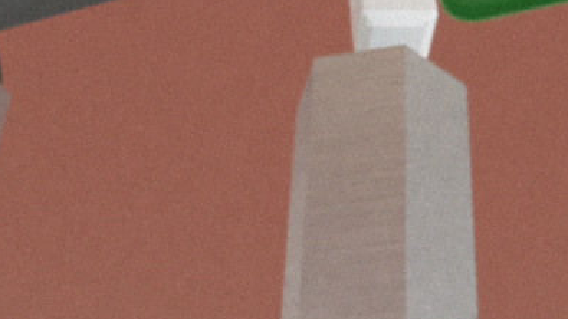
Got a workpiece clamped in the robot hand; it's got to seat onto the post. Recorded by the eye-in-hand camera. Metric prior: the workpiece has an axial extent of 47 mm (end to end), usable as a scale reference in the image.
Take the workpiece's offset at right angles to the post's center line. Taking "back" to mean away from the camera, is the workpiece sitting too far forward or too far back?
too far back
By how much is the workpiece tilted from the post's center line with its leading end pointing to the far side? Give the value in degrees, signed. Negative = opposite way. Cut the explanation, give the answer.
+1
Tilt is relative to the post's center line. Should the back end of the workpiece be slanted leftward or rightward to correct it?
It should be slanted rightward.
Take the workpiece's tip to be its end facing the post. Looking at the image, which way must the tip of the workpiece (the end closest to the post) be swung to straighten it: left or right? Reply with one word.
left
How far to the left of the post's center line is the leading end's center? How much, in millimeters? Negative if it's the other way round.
+2.7
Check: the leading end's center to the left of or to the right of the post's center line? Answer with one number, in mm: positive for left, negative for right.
+2.7
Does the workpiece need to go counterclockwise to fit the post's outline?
No
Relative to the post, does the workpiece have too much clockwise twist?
No.
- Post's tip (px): (396, 44)
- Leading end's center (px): (379, 97)
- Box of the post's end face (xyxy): [361, 22, 431, 64]
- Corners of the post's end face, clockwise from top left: (368, 22), (431, 23), (422, 64), (361, 63)
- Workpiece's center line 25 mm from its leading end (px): (377, 281)
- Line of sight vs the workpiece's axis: 53°
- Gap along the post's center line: 7.4 mm
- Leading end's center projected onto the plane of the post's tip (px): (374, 50)
